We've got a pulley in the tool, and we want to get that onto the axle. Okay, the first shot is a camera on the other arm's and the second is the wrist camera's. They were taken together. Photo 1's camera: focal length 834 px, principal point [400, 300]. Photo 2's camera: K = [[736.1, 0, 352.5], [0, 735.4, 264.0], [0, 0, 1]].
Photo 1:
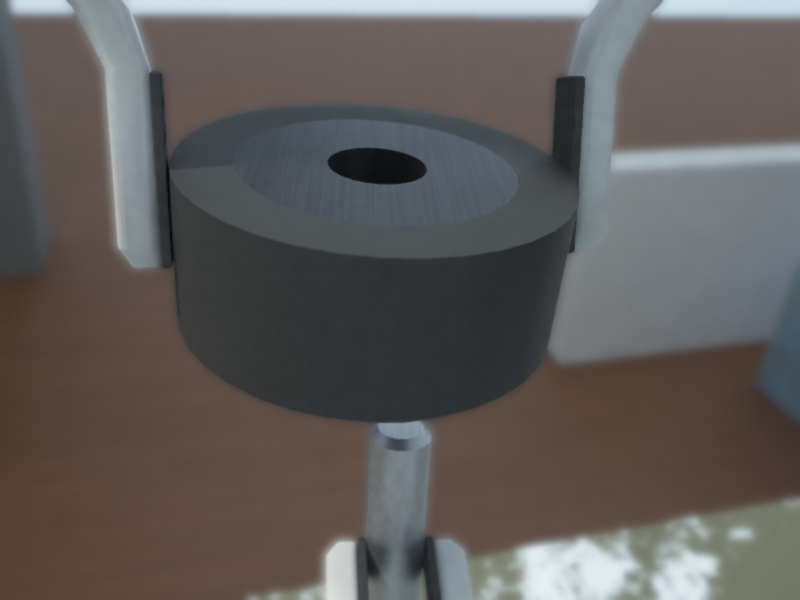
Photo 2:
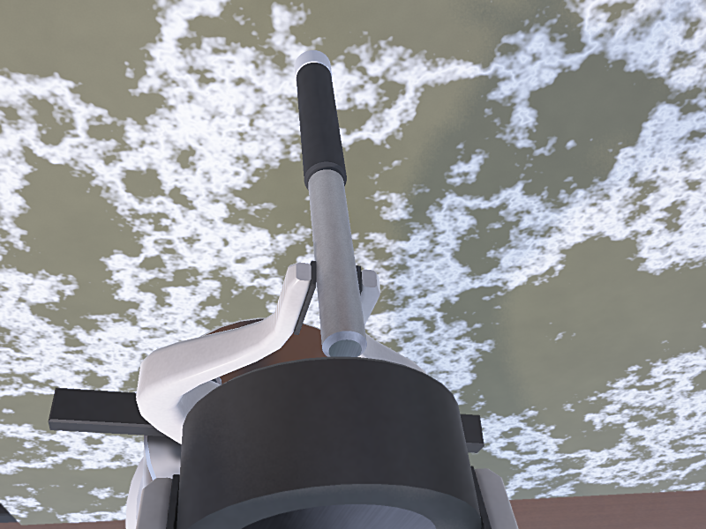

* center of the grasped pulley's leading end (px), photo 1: [365, 312]
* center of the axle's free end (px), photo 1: [401, 427]
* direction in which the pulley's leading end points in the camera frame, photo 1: [-0.09, 0.86, 0.50]
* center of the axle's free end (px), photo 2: [345, 350]
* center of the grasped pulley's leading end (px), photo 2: [322, 426]
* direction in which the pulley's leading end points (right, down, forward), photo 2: [-0.09, -0.78, 0.62]
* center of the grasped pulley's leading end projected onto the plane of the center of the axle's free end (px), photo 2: [316, 350]
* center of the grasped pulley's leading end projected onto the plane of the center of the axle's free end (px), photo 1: [361, 428]
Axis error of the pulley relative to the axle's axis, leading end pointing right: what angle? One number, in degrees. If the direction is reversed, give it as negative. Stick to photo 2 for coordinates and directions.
1
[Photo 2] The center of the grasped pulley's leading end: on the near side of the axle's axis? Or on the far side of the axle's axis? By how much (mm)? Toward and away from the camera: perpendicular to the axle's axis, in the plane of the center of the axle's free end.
near side, 0.8 mm
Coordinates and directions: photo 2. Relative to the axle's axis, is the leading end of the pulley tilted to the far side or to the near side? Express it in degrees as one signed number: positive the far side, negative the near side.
-8
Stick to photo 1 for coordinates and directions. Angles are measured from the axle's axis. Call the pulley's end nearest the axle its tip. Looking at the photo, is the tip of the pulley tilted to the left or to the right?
To the left.
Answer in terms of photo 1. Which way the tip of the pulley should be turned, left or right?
It should be turned to the right.
